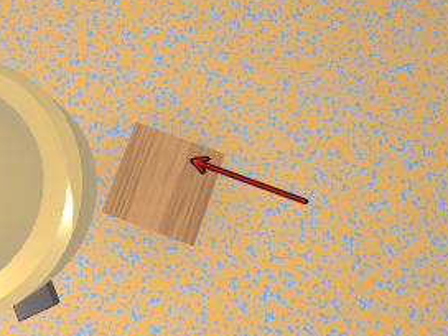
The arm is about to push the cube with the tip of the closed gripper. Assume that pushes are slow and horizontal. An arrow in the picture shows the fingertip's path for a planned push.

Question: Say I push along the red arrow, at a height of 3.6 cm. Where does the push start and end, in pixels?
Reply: From (305, 201) to (192, 160)

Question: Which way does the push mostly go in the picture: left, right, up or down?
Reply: left

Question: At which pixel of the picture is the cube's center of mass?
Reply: (164, 184)

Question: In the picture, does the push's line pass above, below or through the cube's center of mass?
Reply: Above it

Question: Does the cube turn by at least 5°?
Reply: Yes.
